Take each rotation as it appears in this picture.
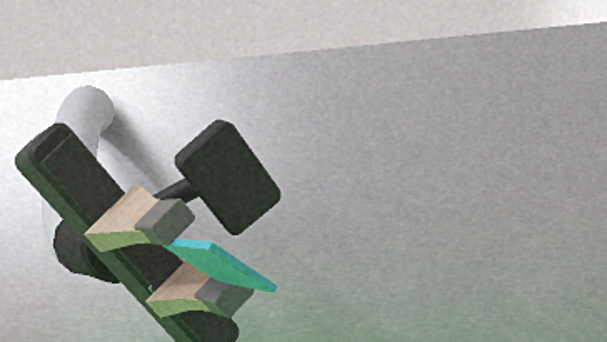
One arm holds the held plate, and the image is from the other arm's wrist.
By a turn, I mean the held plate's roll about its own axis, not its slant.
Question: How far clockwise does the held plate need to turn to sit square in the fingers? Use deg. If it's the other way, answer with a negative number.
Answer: 16.5
